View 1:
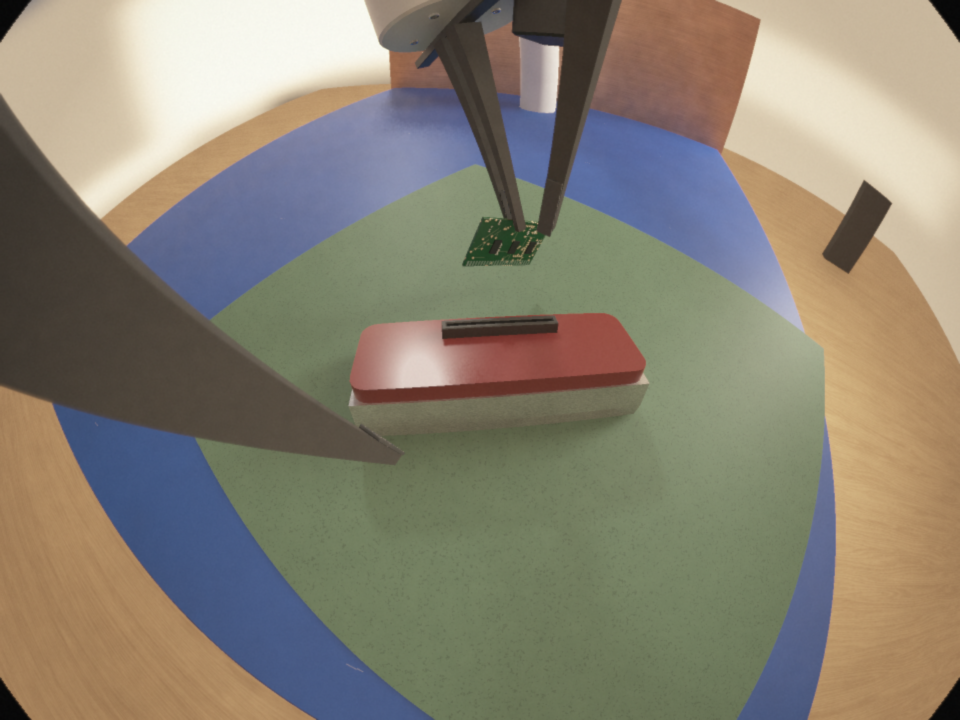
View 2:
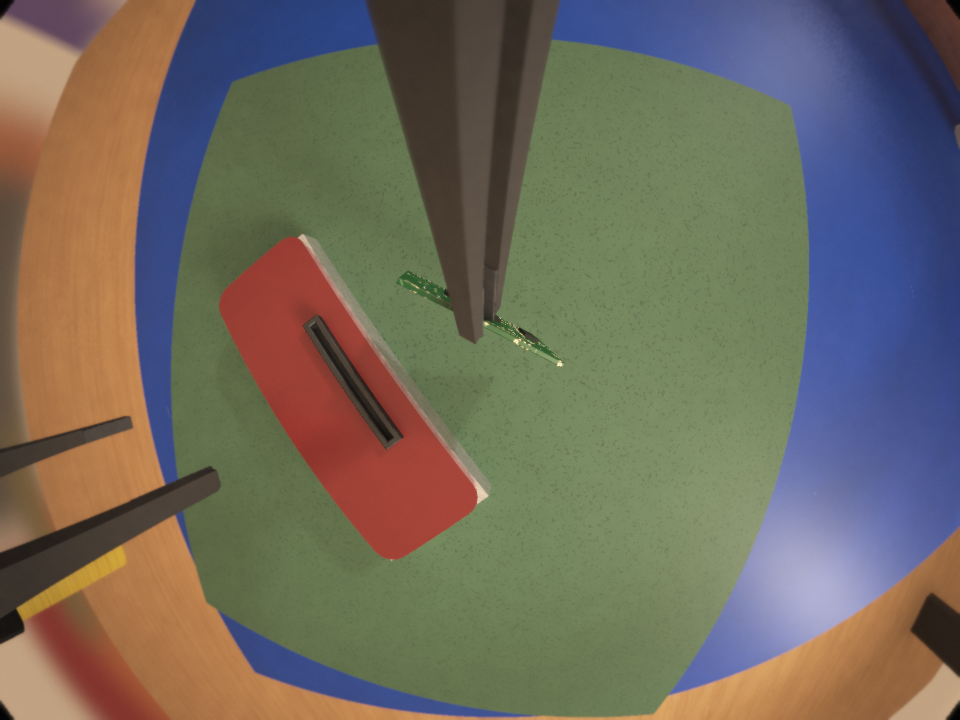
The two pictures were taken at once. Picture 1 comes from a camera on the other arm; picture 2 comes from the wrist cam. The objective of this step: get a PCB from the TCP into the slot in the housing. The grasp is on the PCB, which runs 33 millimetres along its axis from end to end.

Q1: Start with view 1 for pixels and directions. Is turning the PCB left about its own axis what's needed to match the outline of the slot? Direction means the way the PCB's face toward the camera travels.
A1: Yes
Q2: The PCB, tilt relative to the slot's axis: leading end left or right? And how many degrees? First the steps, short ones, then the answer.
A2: Leading end at [497, 265]
20 mm back along its center line: [510, 238]
If it were straight, that would be at [498, 234]
The difference has a component of 12.3 px right
At about 1.71 px/mm, that's 12.3 / 1.71 = 7.2 mm
Its back end leans asin(7.2 / 20) = 21° that way, so its leading end points left
So: 21 deg left
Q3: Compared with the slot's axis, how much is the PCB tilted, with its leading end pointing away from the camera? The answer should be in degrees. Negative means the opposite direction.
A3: 7
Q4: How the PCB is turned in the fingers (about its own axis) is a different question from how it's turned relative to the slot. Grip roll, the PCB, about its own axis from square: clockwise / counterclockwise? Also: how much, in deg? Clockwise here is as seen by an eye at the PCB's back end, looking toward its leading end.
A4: 13 deg counterclockwise
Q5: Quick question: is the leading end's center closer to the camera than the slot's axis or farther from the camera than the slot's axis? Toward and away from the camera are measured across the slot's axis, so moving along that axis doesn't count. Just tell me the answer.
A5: Farther
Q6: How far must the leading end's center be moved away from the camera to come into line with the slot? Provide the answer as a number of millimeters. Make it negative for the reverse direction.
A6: -53.4
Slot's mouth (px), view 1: [500, 321]
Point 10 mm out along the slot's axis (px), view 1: [501, 303]
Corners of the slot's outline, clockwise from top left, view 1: [446, 322], [551, 317], [553, 320], [446, 325]
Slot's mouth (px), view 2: [348, 380]
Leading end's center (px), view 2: [473, 305]
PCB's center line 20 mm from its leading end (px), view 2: [479, 316]
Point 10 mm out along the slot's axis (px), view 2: [340, 380]
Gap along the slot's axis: 6.2 mm
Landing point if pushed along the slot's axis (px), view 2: [472, 309]
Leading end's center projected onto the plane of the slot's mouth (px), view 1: [497, 274]
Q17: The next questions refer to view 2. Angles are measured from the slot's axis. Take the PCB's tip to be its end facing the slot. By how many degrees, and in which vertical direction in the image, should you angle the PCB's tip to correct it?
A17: 22° down
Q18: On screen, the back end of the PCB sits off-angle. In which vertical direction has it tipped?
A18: Down
